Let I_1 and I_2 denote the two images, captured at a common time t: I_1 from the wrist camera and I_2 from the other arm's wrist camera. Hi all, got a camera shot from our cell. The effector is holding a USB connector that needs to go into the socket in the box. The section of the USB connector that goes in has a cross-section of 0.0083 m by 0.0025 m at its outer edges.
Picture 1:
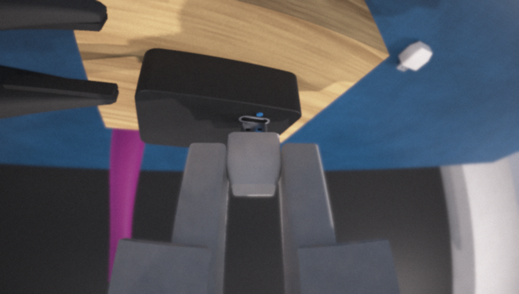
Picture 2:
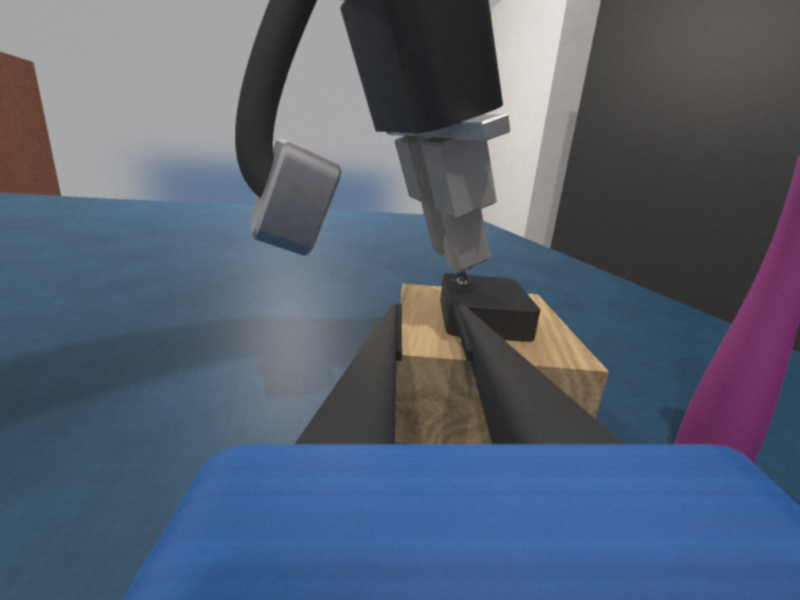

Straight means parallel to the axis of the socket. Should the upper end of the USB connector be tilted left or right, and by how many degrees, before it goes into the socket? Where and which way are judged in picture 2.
Right, 18 degrees
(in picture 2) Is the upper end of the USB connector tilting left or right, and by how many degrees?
Left, 18 degrees
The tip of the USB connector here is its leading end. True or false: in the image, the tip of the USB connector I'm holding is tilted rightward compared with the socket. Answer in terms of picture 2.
True
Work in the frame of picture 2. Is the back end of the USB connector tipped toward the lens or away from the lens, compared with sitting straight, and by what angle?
Toward the lens, 13°
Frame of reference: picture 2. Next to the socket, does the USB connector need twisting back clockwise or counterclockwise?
clockwise
